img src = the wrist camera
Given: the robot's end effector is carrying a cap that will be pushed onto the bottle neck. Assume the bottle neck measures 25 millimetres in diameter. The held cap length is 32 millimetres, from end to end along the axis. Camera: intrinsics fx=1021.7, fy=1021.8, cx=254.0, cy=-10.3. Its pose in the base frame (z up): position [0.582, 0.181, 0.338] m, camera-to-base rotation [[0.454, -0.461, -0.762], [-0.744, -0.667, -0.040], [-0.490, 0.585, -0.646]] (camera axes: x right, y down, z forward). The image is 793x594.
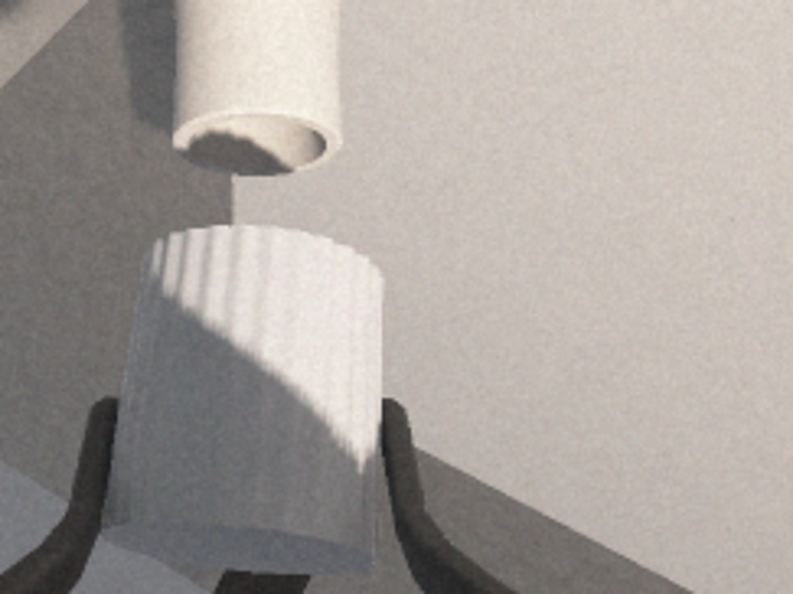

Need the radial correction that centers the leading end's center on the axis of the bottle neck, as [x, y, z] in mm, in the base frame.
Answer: [-8.2, -2.9, -1.9]
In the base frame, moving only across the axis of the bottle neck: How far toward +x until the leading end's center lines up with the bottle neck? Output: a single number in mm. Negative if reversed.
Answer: -8.2
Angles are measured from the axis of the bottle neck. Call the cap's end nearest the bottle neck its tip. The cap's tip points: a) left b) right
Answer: b
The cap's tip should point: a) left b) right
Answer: a
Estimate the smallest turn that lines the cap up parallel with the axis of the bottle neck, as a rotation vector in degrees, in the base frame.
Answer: [7, -2, -1]
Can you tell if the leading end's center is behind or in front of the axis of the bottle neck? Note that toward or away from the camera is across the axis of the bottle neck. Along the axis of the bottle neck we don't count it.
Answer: in front
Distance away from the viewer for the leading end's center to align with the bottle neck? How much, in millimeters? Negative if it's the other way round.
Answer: +8.9
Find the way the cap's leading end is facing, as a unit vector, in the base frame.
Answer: [-0.05, 0.44, -0.90]
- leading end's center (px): (262, 275)
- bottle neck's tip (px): (257, 146)
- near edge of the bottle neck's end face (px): (256, 113)
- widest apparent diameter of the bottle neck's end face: 162 px
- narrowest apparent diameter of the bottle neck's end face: 63 px
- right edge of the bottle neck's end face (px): (338, 146)
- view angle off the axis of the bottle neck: 67°
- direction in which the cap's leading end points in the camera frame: [0.09, -0.80, 0.60]
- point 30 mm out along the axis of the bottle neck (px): (256, 359)
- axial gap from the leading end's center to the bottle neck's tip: 21.4 mm
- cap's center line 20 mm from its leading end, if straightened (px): (262, 443)
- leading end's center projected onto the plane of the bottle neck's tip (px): (261, 122)
